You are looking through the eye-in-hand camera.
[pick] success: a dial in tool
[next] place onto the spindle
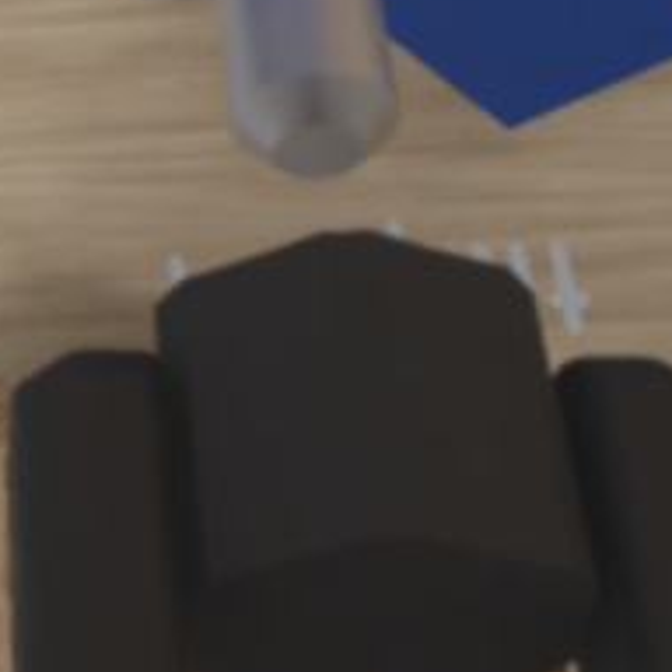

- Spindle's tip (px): [319, 152]
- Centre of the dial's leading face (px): [337, 331]
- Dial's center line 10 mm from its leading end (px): [368, 546]
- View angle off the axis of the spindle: 57°
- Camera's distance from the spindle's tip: 11.4 cm
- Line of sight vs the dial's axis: 61°
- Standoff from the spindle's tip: 11.5 mm
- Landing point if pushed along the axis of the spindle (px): [306, 117]
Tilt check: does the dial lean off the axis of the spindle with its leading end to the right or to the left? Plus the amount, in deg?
0°
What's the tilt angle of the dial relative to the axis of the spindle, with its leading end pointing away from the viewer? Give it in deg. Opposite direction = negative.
0
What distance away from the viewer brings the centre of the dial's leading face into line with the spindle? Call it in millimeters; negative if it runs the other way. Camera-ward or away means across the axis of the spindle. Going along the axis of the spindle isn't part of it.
3.2
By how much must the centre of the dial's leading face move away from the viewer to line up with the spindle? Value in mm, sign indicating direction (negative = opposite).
3.2
